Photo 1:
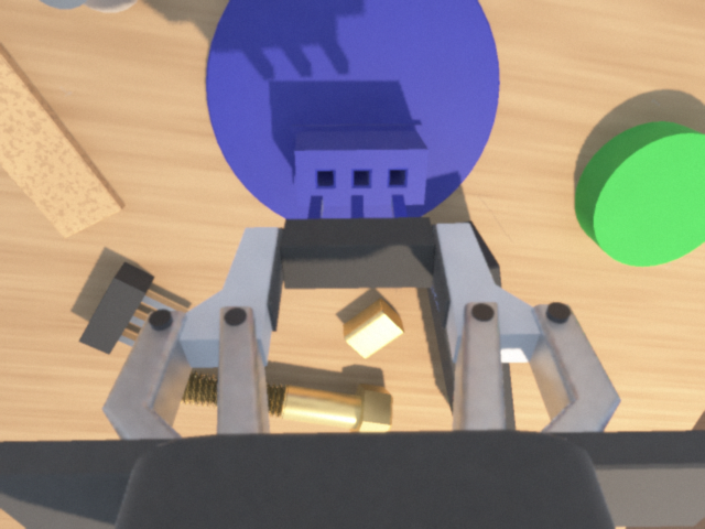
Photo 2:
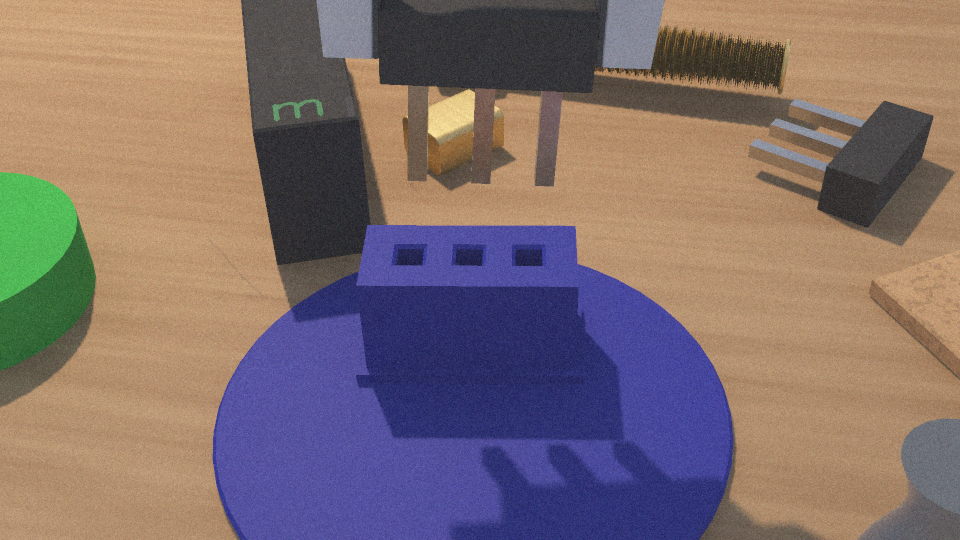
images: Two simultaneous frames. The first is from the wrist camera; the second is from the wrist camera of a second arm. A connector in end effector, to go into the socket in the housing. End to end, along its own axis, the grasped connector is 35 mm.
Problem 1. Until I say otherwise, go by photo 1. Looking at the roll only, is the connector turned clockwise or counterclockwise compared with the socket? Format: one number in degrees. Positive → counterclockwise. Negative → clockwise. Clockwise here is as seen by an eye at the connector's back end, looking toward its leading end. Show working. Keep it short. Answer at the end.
Across its leading end, its midline runs from x=311, y=201 to x=403, y=199
Matched to the socket, that would run from x=311, y=200 to x=403, y=200
So it's rolled about 2° counterclockwise
Final answer: 2

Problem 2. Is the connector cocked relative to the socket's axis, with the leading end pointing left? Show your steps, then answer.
Leading end at x=357, y=200
30 mm back along its center line: x=357, y=256
If it were straight, that would be at x=365, y=246
The difference has a component of 9.4 px left
At about 4.0 px/mm, that's 9.4 / 4.0 = 2.4 mm
Its back end leans asin(2.4 / 30) = 5° that way, so its leading end points right
Final answer: no

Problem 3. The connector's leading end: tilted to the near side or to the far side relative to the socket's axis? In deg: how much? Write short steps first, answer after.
If it were straight, the connector would be seen about 23° from end-on
It's seen about 28° from end-on
Its back end leans 28 - 23 = 5° to the far side, so its leading end points to the near side
Final answer: near side, 5 degrees

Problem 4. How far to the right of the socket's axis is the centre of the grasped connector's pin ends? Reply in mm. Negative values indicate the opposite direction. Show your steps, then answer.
Leading end at x=357, y=200, socket at x=361, y=178
Gap along the axis ≈ 18.6 mm
Pushed straight in, it lands at x=353, y=178
Its miss has a component of 8.2 px left
Scale that way ≈ 3.02 px/mm
Offset = 8.2 / 3.02 = 2.7 mm
Final answer: -2.7
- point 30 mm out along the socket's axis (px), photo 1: x=369, y=215
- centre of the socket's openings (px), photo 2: x=469, y=254
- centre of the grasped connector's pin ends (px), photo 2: x=480, y=178
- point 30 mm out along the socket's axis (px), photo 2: x=464, y=128
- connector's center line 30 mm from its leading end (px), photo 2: x=488, y=29
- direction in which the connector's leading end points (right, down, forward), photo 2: [-0.04, 0.82, 0.58]
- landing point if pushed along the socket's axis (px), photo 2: x=482, y=254

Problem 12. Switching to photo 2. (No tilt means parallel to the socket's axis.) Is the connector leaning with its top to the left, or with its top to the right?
Top to the right
